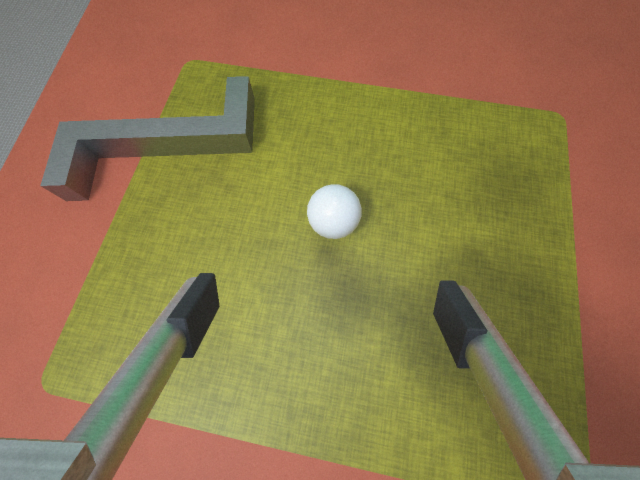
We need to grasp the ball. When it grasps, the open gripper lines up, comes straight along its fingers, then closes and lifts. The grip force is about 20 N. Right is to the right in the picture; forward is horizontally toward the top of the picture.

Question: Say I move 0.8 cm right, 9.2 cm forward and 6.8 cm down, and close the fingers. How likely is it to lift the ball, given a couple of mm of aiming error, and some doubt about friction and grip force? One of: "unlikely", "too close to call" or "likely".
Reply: unlikely
